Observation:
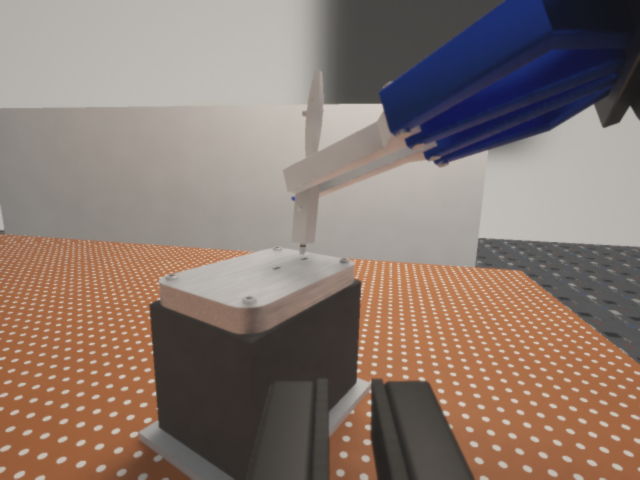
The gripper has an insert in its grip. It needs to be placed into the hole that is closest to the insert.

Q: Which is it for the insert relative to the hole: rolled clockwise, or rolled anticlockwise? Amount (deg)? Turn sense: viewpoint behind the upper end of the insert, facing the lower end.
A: Unclear from this view: probably between 33 degrees clockwise and 19 degrees anticlockwise. I'd look again from closer, or from another side.
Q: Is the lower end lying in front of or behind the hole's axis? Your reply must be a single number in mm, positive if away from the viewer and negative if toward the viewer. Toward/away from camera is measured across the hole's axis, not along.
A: 0.6
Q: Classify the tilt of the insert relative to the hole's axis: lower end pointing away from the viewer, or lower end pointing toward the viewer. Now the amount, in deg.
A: 8 degrees toward
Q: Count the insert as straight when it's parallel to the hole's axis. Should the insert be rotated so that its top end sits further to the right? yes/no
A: no
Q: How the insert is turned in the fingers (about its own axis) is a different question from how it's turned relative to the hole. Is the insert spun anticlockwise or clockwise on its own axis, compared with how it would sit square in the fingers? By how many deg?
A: Hard to tell from this view: probably between 19 degrees clockwise and 33 degrees anticlockwise. A closer look or another angle would help.
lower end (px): [302, 254]
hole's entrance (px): [303, 258]
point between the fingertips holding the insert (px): [301, 184]
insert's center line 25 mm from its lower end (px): [306, 200]
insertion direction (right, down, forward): [-0.02, 0.98, 0.20]
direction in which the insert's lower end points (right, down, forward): [-0.09, 0.99, 0.05]
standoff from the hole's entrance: 1.9 mm
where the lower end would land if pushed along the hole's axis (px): [302, 258]
